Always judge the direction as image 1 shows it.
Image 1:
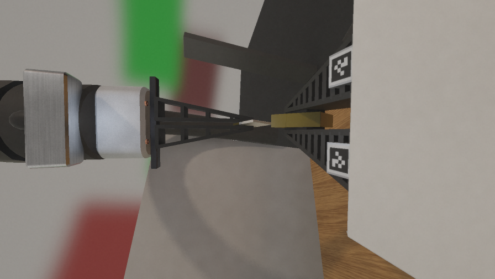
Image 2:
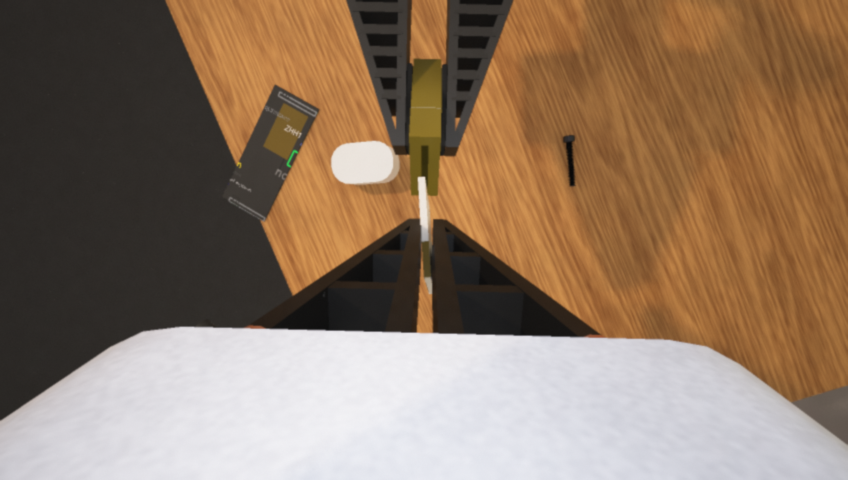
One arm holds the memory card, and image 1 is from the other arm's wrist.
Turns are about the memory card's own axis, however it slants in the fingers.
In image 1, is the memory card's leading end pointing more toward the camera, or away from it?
toward
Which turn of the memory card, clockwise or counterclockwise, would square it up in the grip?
counterclockwise
